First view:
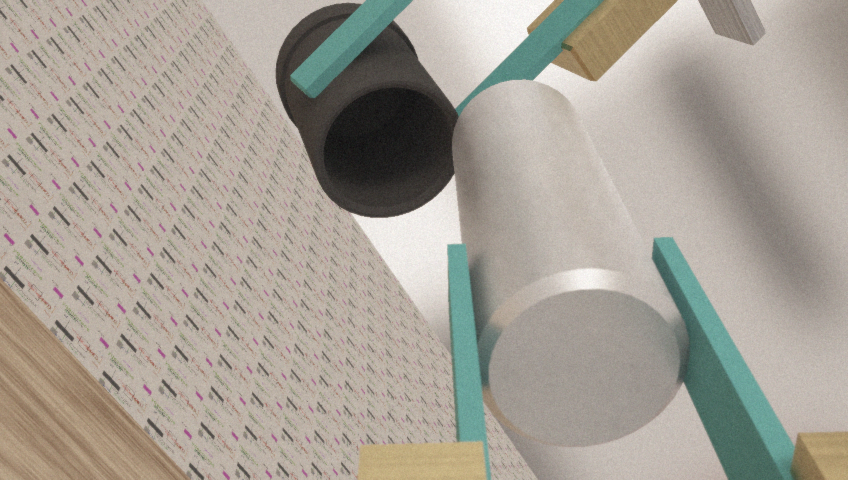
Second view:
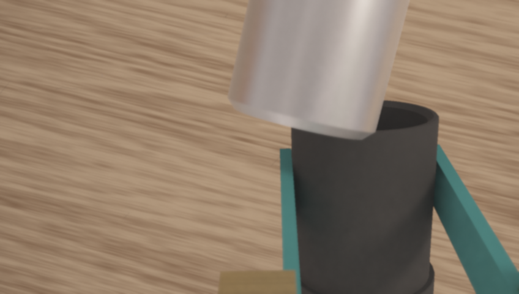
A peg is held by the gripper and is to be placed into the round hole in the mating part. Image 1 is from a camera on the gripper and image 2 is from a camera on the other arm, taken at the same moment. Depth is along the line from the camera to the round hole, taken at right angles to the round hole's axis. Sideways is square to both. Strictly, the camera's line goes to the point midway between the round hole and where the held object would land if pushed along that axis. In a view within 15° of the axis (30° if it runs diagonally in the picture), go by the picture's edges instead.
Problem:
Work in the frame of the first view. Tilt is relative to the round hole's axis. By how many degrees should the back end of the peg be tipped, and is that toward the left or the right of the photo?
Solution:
10°, toward the right.

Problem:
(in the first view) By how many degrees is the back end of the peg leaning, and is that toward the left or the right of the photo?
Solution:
10°, toward the left.

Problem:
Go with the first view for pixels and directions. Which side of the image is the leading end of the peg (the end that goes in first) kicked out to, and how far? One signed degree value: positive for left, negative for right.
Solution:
-10°

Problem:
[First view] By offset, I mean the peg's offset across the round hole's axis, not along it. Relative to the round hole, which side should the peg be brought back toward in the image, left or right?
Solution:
Left

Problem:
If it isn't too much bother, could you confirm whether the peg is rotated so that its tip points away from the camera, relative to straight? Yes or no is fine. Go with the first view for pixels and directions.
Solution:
Yes

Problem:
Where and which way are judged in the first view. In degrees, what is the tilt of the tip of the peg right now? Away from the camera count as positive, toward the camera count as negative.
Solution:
+14°
